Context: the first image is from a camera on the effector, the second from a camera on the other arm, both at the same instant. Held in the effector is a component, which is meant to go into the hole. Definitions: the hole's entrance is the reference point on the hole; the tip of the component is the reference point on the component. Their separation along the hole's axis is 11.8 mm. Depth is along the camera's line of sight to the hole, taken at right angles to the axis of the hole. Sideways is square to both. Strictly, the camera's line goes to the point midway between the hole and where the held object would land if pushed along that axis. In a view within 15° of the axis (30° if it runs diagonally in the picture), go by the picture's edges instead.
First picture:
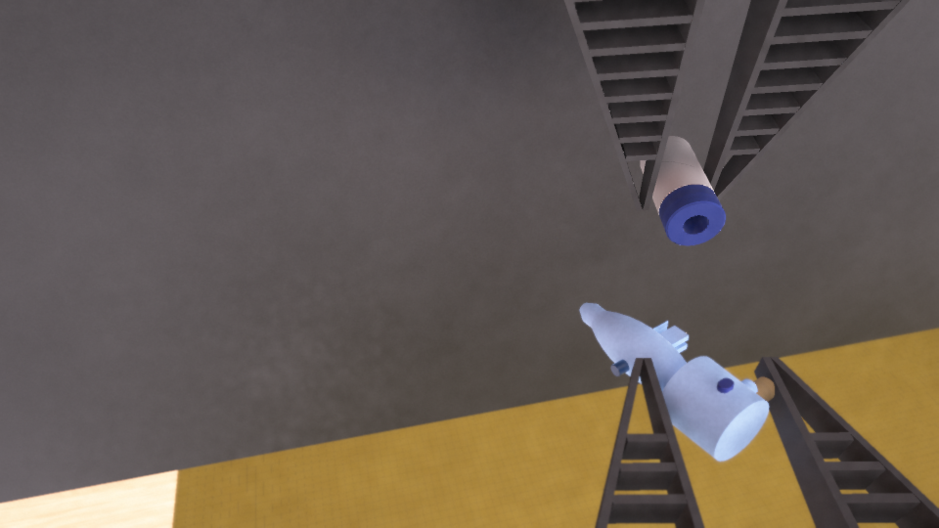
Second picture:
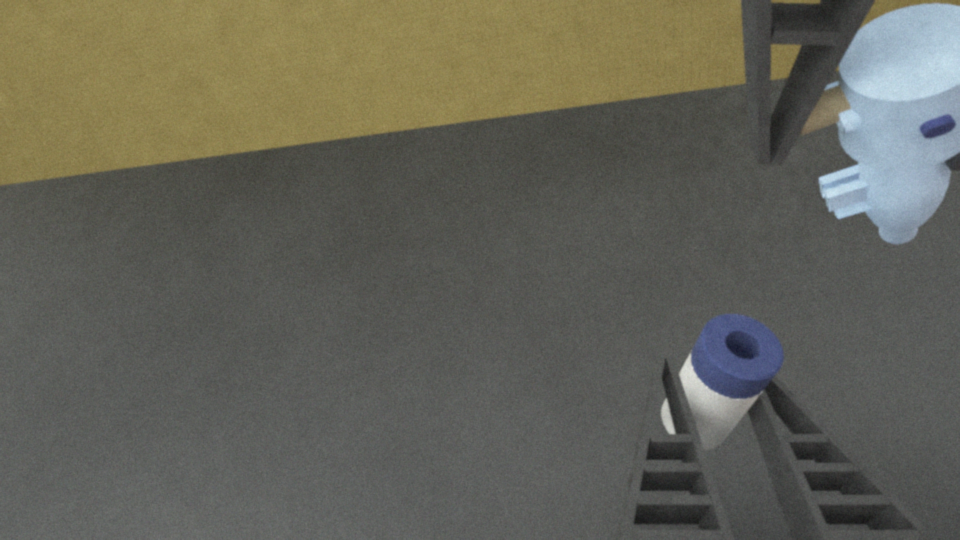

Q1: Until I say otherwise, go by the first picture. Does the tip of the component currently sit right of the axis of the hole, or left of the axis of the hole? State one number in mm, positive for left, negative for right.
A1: +29.9
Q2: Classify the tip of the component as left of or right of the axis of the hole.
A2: Left
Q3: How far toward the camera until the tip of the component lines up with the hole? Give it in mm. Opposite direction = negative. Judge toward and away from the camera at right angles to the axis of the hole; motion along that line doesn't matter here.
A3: +4.4
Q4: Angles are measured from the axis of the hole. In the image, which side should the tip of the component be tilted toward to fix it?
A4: Right
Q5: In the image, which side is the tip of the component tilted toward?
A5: Left
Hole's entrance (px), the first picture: (695, 225)
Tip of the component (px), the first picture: (584, 308)
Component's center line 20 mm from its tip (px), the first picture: (645, 355)
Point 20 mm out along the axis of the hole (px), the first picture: (723, 286)
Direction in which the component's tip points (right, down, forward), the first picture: [-0.50, -0.46, 0.74]
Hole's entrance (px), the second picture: (742, 344)
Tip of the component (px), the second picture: (897, 236)
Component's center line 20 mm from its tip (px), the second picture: (902, 171)
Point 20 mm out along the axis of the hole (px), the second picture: (792, 268)
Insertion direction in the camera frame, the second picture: [0.00, 0.64, 0.77]
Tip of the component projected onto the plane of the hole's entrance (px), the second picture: (861, 280)
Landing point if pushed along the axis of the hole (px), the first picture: (577, 273)
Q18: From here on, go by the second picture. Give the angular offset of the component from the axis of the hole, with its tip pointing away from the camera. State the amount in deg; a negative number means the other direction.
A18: +29
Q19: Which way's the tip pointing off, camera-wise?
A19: Away from the camera.
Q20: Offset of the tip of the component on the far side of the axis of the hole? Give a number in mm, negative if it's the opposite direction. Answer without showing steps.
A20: +28.8
